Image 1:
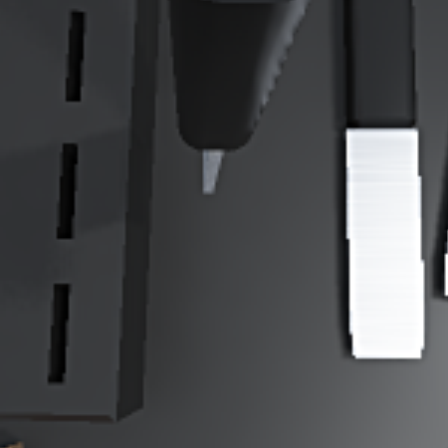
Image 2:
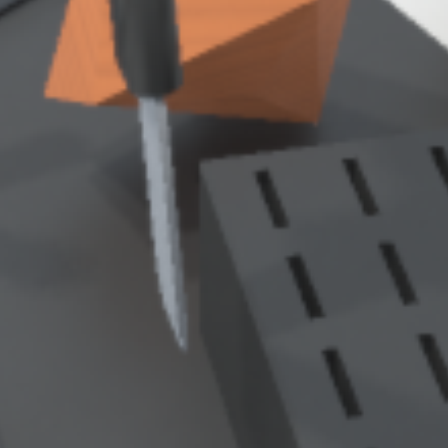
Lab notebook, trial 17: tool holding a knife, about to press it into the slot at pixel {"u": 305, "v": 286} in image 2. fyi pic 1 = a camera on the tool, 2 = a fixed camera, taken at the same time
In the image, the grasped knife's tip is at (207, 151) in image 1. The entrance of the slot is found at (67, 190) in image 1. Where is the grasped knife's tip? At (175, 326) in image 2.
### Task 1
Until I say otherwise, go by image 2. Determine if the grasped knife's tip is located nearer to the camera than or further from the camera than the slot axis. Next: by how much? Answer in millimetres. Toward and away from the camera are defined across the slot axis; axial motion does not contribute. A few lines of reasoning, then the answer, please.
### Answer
Image 2: leading end at (175, 326), slot at (305, 286)
Image 1: leading end at (207, 151), slot at (67, 190)
Let g be the gap along the axis, d the offset away from image 2's camera, and s the offset to the right in image 2
s ≈ -26.4 mm
In image 2 it looks -8.9 mm out along the axis: 0.76 g + 0.65 d + 0.02 s = -8.9
In image 1 it looks -25.9 mm across the axis (down is positive): 0.88 d + 0.47 s = -25.9
Solving: g = 2.1 mm, d = -15.3 mm
Answer: Nearer, 15.3 mm

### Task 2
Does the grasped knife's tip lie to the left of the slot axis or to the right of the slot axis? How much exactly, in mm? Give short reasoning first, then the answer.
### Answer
Leading end at (175, 326), slot at (305, 286)
Gap along the axis ≈ 2.3 mm
Pushed straight in, it lands at (175, 334)
Its miss has a component of 129.4 px to the left
Scale that way ≈ 4.91 px/mm
Offset = 129.4 / 4.91 = 26.4 mm
Answer: Left, 26.4 mm

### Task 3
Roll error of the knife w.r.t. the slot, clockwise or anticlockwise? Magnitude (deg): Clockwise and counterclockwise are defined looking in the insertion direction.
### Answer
Anticlockwise, 1°

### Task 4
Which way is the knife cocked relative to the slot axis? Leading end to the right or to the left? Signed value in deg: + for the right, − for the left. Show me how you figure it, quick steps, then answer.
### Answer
Leading end at (175, 326)
50 mm back along its center line: (153, 118)
If it were straight, that would be at (173, 128)
The difference has a component of 20.2 px to the left
At about 5.32 px/mm, that's 20.2 / 5.32 = 3.8 mm
Its tail end leans asin(3.8 / 50) = 4° that way, so its leading end points to the right
Answer: 4

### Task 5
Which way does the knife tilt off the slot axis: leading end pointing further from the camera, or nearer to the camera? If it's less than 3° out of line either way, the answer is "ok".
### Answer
Nearer

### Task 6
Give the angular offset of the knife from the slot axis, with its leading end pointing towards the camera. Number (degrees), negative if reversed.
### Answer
4
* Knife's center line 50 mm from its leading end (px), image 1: (214, 102)
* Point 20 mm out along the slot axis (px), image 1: (46, 170)
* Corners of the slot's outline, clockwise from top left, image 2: (285, 256), (301, 254), (325, 317), (309, 319)
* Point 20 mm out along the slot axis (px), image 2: (307, 211)
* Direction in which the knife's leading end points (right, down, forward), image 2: [0.03, 0.83, 0.56]
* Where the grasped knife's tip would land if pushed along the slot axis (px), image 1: (207, 154)

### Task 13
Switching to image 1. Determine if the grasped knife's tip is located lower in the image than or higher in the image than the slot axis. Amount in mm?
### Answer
Higher, 7.9 mm

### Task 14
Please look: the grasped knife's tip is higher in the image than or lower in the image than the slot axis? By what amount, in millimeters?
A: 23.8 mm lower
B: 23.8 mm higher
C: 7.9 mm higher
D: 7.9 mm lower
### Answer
C
